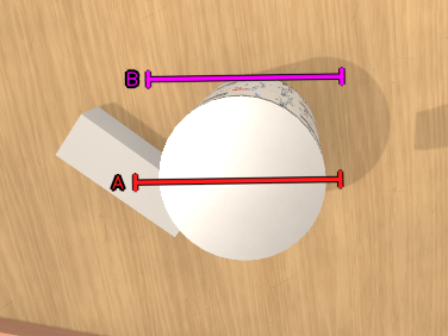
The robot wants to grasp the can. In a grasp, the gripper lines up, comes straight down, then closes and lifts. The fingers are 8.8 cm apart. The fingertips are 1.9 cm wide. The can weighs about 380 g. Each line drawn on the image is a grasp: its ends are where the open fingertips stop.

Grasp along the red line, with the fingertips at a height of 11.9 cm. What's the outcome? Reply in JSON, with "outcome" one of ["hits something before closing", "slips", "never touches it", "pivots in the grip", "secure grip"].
{"outcome": "never touches it"}
